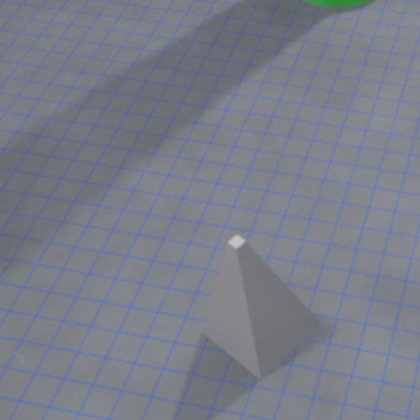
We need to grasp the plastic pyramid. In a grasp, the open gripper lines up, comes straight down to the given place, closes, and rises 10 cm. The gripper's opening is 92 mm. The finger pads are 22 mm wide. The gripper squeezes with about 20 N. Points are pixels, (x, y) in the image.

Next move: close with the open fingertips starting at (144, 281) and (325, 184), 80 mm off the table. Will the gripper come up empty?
Yes.
